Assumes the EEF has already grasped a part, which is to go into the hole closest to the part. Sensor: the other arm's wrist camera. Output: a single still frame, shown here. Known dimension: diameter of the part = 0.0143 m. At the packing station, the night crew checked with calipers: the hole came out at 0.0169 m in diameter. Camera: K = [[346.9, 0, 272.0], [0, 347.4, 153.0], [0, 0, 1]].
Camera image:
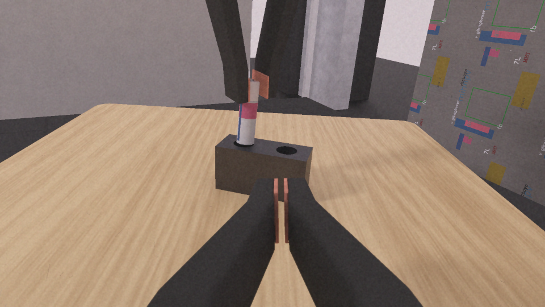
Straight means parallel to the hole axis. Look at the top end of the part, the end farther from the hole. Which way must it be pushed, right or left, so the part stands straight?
Left
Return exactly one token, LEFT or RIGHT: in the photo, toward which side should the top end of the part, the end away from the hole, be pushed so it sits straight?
LEFT
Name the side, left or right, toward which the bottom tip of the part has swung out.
left
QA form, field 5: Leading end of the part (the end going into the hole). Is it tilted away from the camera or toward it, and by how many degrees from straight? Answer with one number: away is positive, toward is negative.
-6.6°
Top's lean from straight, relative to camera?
6.6° away from the camera.
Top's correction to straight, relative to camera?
6.6° toward the camera.
